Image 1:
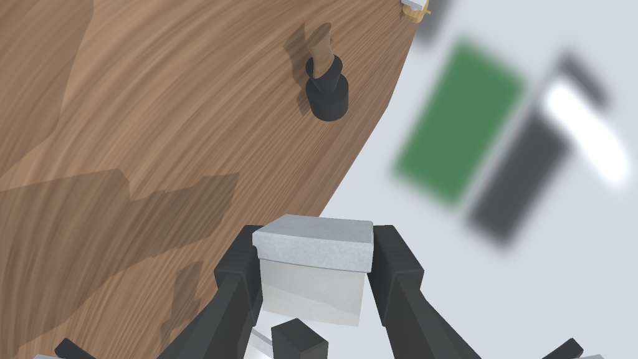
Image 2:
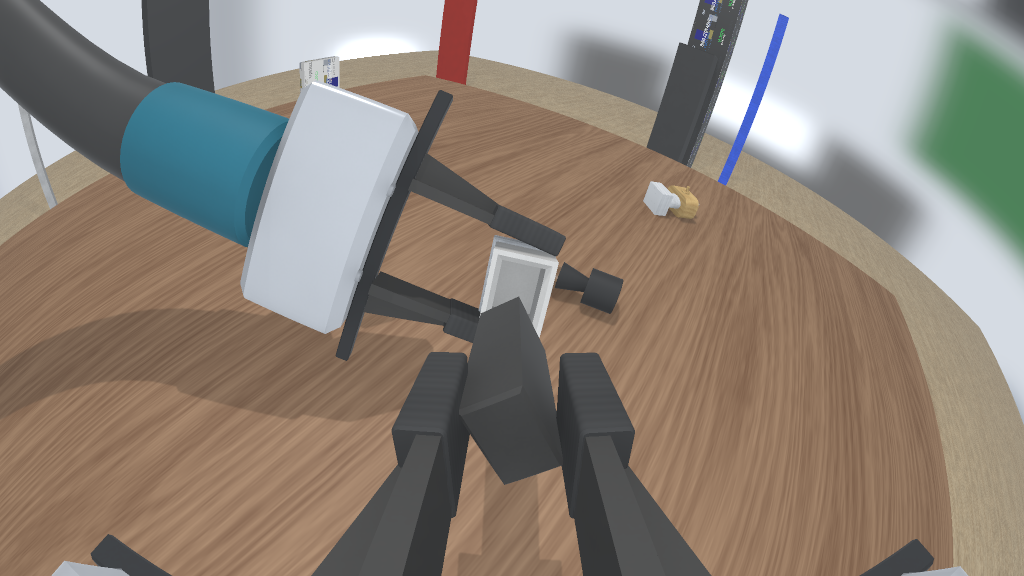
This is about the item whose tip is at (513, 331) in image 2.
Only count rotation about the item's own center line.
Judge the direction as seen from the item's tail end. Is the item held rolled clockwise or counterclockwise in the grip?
Counterclockwise
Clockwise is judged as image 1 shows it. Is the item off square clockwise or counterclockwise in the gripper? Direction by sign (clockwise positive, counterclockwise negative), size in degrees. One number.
+25
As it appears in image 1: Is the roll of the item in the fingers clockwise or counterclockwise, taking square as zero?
Clockwise
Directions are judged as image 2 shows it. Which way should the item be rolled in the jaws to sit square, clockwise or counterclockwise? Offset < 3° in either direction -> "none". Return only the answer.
Clockwise
